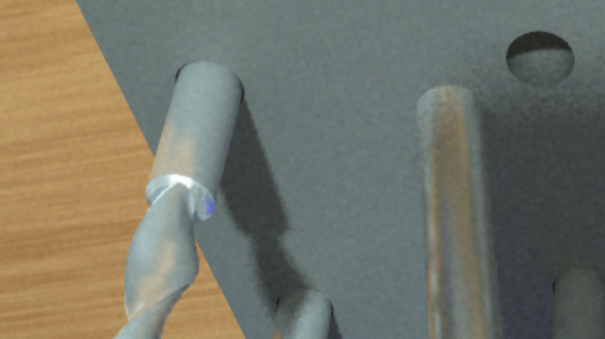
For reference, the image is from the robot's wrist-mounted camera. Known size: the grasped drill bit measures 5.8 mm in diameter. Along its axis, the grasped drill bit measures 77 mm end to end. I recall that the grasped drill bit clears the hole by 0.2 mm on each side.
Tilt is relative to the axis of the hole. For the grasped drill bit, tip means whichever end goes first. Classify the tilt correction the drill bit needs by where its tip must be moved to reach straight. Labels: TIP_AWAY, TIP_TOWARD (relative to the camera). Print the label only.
TIP_AWAY

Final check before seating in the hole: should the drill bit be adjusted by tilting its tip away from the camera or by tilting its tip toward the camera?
It should be adjusted by tilting its tip 8.4° away from the camera.

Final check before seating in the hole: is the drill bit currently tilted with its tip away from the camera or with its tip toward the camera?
It is tilted with its tip 8.4° toward the camera.

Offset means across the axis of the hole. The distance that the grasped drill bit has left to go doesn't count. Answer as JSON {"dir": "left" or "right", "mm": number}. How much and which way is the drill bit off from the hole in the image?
{"dir": "left", "mm": 8}

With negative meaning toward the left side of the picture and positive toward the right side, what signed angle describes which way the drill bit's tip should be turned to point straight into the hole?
+7.4°
